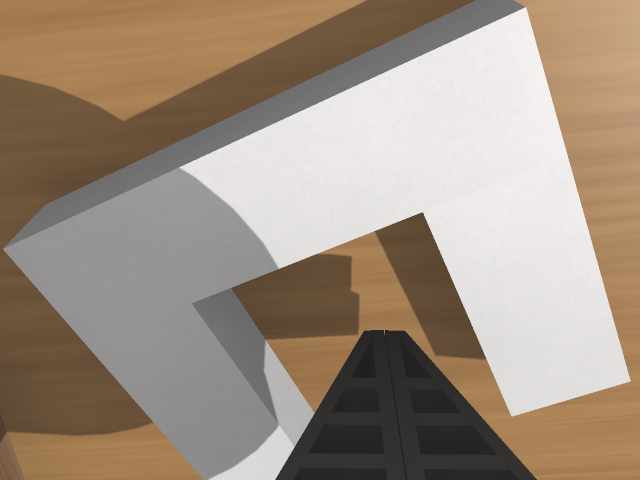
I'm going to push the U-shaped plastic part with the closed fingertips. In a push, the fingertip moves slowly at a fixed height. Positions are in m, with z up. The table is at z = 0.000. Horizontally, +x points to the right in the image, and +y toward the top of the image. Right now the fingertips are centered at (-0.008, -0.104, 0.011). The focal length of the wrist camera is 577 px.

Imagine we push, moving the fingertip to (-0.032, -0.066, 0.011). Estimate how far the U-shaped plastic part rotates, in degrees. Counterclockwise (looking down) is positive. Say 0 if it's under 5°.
0

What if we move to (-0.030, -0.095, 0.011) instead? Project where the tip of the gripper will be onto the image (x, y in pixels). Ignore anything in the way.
(273, 315)

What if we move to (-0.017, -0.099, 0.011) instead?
(341, 331)
